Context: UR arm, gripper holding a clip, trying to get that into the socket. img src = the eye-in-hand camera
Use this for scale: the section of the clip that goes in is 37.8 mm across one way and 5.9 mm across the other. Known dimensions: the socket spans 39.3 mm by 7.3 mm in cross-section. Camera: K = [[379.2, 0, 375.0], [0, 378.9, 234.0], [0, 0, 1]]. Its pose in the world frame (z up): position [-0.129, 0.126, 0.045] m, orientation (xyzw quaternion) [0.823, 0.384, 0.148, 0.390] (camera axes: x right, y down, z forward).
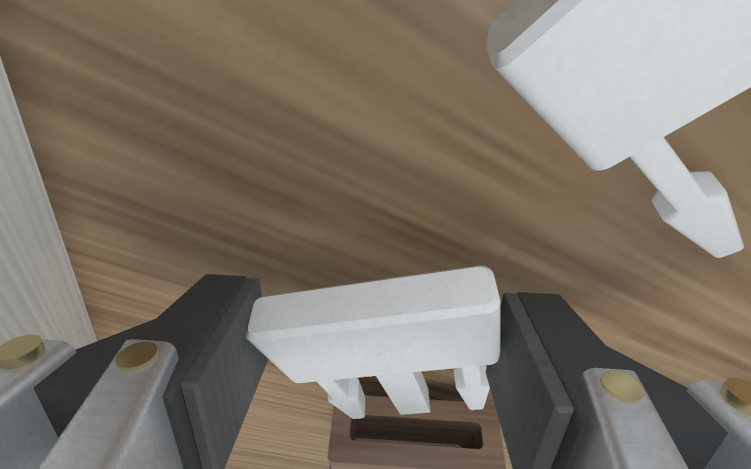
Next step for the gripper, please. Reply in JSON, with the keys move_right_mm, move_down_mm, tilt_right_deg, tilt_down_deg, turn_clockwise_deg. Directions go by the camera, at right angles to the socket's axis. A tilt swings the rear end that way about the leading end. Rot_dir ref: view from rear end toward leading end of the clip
{"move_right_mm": 2.3, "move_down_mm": 1.8, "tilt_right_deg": 15, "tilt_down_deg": 1, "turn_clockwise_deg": 3}
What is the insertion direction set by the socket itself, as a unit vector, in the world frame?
[0.74, -0.68, 0.00]
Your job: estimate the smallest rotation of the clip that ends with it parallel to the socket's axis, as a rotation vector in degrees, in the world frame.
[0, 0, -15]
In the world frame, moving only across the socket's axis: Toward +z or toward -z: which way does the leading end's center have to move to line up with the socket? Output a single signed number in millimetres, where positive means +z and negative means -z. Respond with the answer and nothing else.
2
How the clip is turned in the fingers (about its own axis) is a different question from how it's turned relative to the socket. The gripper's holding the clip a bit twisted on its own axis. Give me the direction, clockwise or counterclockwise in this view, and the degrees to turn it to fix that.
Clockwise, 3°
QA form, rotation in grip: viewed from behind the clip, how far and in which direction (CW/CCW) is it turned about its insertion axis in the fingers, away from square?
3° CCW
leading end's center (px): (414, 402)
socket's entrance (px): (415, 431)
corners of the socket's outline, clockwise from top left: (351, 414), (480, 422), (483, 449), (349, 440)
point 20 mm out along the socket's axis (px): (423, 411)
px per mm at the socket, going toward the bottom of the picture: 3.7
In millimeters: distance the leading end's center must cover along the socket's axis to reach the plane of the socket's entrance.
Hard to tell from nearly end-on: roughly 17 to 31 mm. A look from the side would settle it.
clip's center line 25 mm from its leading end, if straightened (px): (426, 364)
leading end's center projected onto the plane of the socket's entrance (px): (407, 424)
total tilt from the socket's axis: 15°
